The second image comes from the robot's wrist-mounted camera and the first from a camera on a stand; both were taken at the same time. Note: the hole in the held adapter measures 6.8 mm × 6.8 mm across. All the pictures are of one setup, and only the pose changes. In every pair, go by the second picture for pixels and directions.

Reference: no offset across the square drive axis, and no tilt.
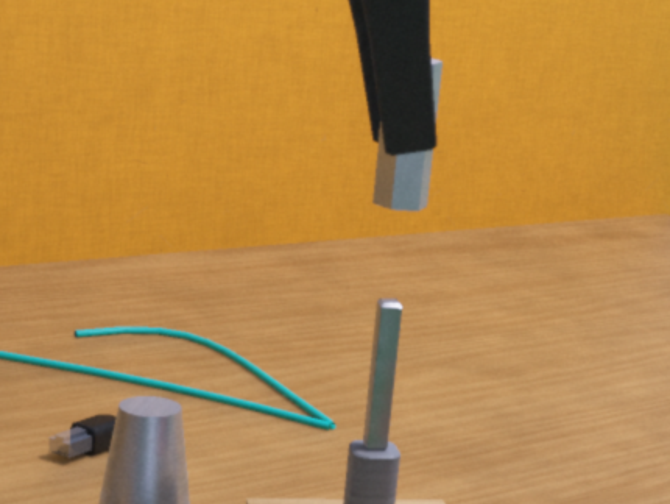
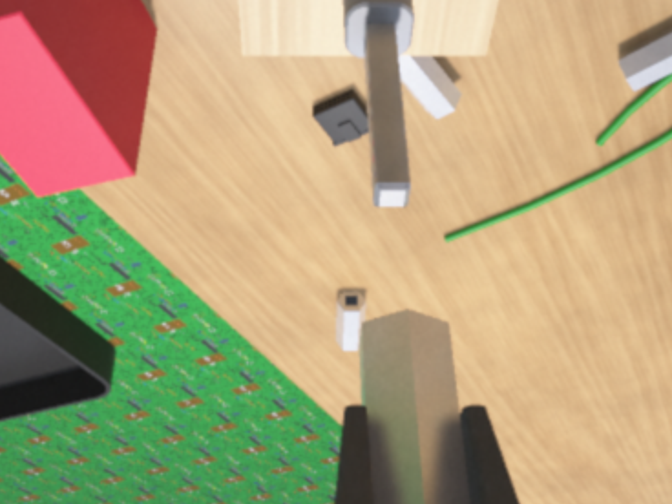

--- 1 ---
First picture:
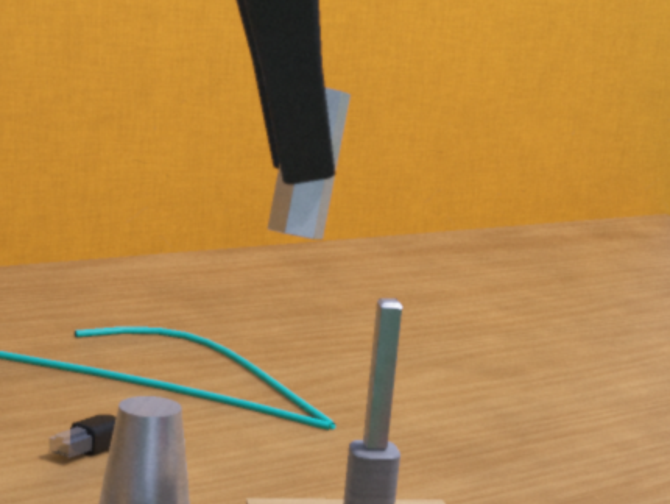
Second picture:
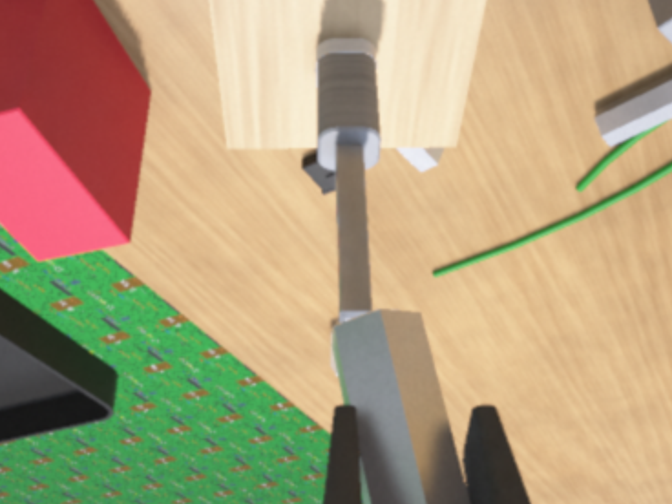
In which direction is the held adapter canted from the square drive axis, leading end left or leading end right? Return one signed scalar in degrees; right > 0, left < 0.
-9
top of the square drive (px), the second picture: (356, 324)

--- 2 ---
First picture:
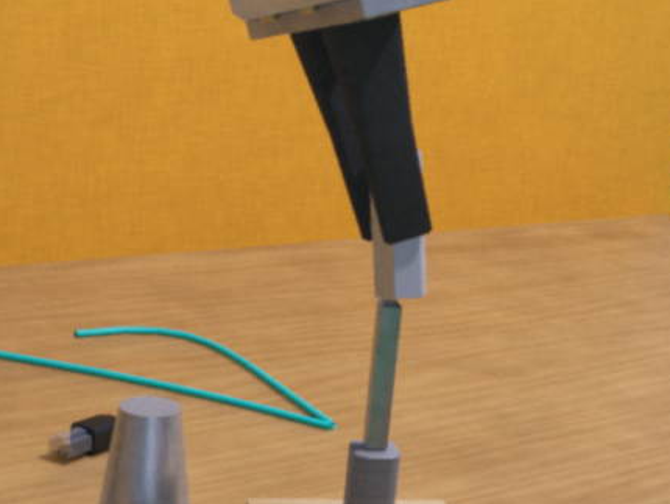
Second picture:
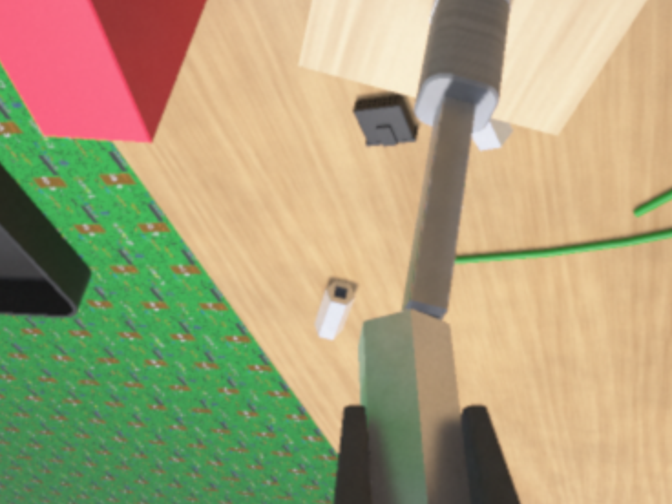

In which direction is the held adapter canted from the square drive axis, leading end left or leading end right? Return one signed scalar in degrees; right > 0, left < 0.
-12
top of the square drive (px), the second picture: (422, 319)

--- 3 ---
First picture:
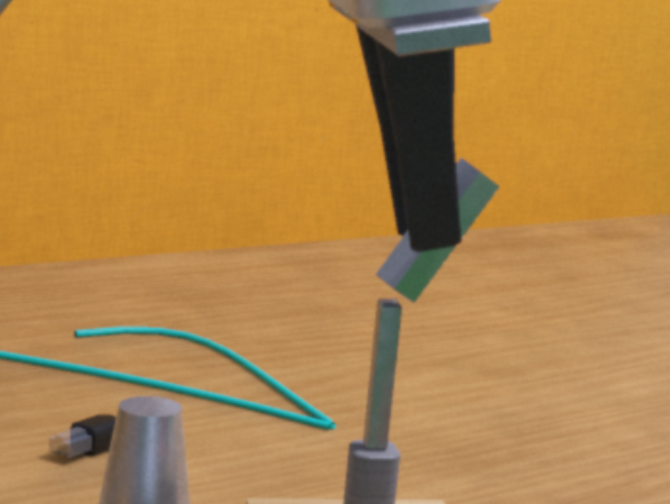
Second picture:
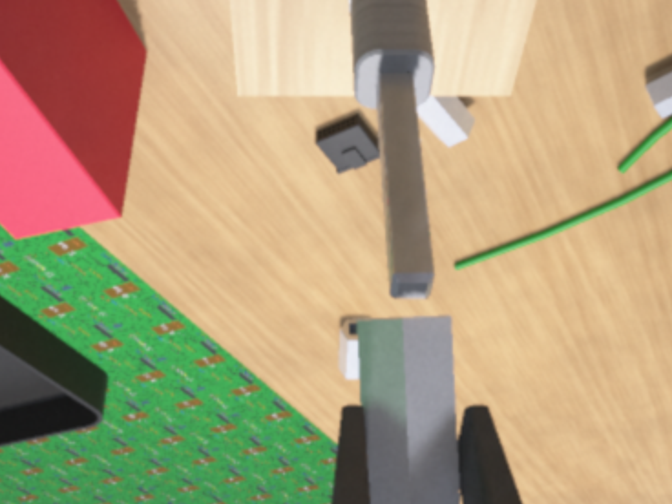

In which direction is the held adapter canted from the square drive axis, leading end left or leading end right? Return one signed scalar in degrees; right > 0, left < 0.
2
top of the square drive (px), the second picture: (412, 290)
